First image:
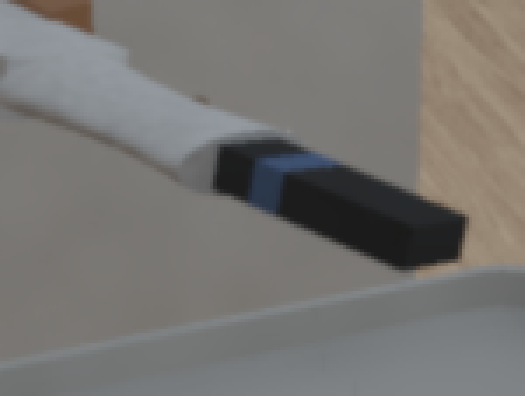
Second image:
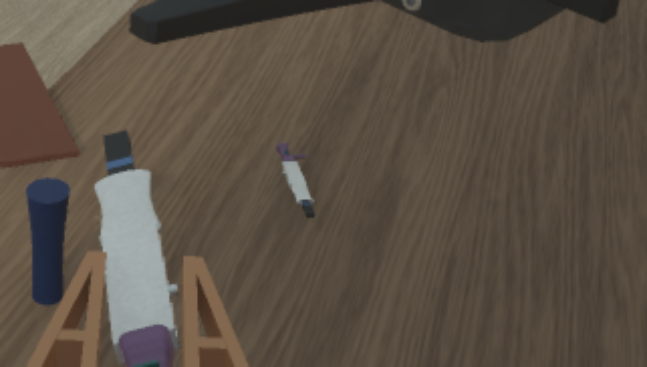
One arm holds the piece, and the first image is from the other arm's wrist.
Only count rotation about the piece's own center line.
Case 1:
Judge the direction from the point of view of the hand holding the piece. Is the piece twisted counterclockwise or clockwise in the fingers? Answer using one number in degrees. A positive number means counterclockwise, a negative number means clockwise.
+15

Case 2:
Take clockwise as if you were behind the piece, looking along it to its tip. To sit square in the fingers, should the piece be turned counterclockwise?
no

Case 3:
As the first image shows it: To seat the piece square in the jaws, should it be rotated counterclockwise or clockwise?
counterclockwise

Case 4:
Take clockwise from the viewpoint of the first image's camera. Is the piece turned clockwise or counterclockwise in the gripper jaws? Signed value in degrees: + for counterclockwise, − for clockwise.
-15
